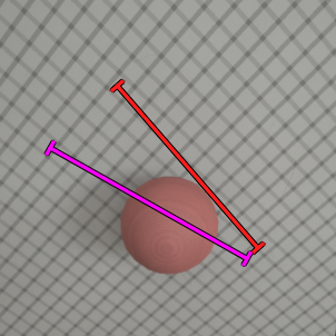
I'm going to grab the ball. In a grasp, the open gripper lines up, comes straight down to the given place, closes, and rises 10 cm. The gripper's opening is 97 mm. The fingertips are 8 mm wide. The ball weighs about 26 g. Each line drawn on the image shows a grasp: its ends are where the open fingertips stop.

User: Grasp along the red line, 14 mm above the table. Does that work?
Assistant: No
